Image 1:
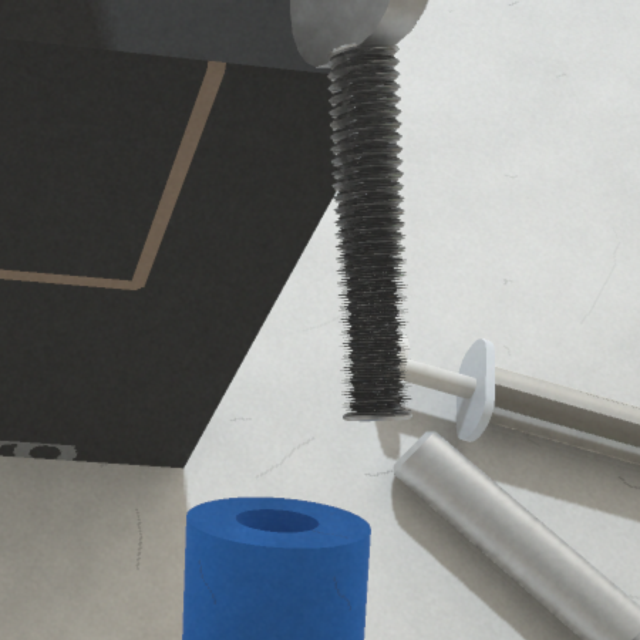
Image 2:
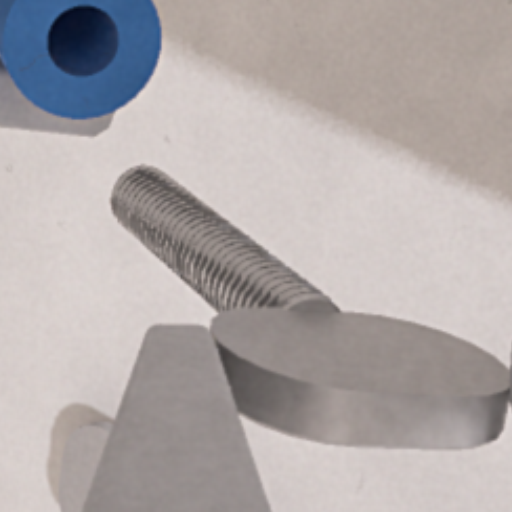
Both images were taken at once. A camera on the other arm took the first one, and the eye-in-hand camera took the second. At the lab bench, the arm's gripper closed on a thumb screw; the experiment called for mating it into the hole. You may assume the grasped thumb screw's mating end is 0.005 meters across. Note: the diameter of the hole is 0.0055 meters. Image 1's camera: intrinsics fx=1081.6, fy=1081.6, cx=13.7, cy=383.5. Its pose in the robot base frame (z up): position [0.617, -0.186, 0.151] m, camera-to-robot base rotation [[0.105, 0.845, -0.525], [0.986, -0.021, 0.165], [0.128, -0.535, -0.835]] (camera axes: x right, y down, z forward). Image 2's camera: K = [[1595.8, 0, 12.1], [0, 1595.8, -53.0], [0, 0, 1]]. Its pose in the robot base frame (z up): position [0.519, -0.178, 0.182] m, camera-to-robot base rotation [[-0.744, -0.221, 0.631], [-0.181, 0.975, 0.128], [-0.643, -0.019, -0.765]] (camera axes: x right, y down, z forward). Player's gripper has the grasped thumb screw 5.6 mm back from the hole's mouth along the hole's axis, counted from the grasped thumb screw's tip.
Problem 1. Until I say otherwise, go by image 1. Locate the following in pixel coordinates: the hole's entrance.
[276, 520]

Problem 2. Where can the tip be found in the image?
[377, 419]

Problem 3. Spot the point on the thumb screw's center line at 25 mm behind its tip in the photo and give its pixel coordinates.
[363, 71]

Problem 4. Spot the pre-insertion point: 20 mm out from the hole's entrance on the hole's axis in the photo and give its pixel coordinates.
[291, 218]

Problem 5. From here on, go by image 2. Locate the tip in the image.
[141, 196]

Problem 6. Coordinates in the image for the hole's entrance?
[83, 41]

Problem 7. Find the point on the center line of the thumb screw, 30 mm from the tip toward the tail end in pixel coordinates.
[337, 361]

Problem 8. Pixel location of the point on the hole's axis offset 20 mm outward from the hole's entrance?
[138, 108]

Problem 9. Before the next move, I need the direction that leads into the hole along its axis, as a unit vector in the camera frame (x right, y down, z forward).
[-0.13, -0.15, 0.98]

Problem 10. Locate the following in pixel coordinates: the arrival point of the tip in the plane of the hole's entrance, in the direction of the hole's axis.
[125, 174]

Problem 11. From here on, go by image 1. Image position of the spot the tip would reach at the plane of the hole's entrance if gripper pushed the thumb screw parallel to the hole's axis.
[372, 495]

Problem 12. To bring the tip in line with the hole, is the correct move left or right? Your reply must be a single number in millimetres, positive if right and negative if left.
-6.3

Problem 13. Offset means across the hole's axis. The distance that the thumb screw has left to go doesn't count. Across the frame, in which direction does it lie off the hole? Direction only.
right

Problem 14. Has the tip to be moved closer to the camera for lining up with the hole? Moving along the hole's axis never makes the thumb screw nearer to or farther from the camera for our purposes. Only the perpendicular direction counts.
yes

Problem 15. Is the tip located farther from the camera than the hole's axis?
yes

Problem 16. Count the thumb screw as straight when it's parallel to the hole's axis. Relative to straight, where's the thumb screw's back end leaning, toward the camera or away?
It's leaning away from the camera.

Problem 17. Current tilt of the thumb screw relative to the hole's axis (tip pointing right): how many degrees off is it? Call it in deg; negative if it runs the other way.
5

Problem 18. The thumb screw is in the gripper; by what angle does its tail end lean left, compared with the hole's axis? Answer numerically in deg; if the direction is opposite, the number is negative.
5

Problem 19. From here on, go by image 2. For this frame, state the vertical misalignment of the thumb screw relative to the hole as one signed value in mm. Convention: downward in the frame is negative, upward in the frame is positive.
-10.4 mm
